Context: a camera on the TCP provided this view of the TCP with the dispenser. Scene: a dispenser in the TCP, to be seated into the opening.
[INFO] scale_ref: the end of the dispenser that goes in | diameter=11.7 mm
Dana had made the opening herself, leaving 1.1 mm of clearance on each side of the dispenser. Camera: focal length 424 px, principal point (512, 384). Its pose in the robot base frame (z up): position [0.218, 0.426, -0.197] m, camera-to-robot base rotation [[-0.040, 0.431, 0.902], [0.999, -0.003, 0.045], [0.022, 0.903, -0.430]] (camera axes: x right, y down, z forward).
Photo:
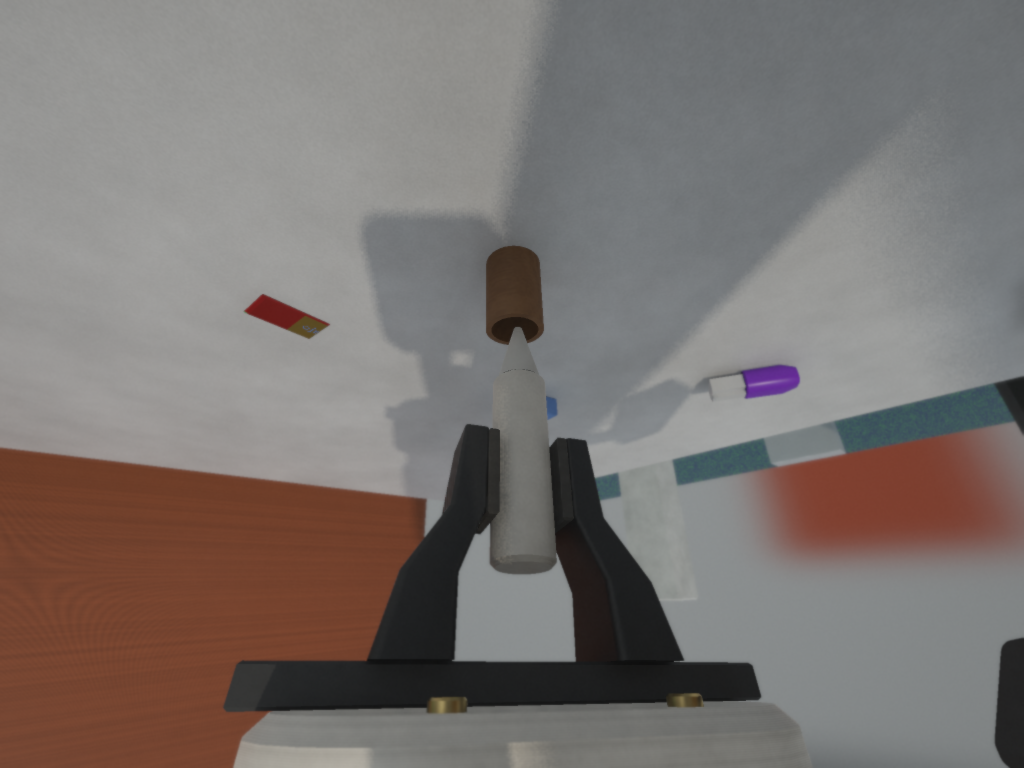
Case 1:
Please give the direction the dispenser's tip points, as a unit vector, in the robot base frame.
[0.17, 0.02, -0.98]
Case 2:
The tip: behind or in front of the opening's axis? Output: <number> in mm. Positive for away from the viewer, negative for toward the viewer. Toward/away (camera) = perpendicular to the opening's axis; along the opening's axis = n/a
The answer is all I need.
-2.3
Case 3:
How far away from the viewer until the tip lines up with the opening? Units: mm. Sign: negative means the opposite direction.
2.3
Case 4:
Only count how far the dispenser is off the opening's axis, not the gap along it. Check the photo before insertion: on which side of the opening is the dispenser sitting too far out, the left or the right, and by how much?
The right, 0.9 mm
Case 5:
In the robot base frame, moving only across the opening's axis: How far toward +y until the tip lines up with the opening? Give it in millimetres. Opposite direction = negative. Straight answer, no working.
-0.7
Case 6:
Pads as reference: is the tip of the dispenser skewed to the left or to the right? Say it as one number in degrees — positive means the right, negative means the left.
0
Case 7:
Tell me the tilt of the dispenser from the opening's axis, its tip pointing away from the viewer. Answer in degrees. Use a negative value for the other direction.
10
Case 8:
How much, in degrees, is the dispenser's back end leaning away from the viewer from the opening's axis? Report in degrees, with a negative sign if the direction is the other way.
-10
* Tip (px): (517, 329)
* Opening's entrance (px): (514, 330)
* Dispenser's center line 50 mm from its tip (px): (521, 498)
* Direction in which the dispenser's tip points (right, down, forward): [-0.01, -0.81, 0.58]
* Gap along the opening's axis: 1.3 mm
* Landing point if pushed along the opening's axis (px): (517, 325)
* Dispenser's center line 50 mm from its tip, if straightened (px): (523, 508)
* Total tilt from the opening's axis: 10°
